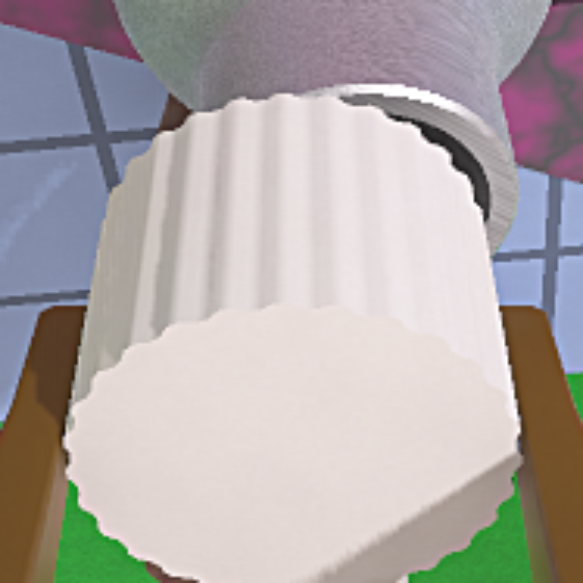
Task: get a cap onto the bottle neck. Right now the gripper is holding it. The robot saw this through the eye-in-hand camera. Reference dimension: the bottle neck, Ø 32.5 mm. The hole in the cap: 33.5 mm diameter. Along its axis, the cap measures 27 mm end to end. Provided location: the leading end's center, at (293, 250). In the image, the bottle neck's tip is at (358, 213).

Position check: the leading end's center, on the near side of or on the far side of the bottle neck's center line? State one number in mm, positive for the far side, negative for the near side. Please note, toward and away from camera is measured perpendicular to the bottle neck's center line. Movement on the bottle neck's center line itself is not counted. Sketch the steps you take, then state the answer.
Leading end at (293, 250), bottle neck at (358, 213)
Gap along the axis ≈ 4.0 mm
Pushed straight on, it lands at (291, 221)
Its miss has a component of 3.5 px to the far side
Scale that way ≈ 7.0 px/mm
Offset = 3.5 / 7.0 = 0.5 mm
=> +0.5
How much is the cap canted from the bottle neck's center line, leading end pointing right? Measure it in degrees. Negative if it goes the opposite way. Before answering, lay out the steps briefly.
Leading end at (293, 250)
20 mm back along its center line: (293, 405)
If it were straight, that would be at (299, 417)
The difference has a component of 5.6 px left
At about 11.53 px/mm, that's 5.6 / 11.53 = 0.5 mm
Its rear end leans asin(0.5 / 20) = 1° that way, so its leading end points right
=> +1
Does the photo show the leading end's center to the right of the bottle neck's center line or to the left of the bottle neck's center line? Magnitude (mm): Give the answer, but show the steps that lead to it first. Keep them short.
Leading end at (293, 250), bottle neck at (358, 213)
Gap along the axis ≈ 4.0 mm
Pushed straight on, it lands at (291, 221)
Its miss has a component of 66.7 px left
Scale that way ≈ 9.97 px/mm
Offset = 66.7 / 9.97 = 6.7 mm
=> Left, 6.7 mm
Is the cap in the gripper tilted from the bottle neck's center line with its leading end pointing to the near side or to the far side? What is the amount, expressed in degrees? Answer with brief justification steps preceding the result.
If it were straight, the cap would be seen about 47° from end-on
It's seen about 42° from end-on
Its rear end leans 47 - 42 = 5° to the near side, so its leading end points to the far side
=> Far side, 5°
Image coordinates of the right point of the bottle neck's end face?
(513, 203)
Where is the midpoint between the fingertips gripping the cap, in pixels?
(293, 319)
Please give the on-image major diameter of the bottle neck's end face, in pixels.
311 px
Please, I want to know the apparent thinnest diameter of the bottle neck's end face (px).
219 px
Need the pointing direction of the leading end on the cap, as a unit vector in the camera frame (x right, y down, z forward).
[0.00, -0.64, 0.77]
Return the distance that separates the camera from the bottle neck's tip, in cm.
12.8 cm
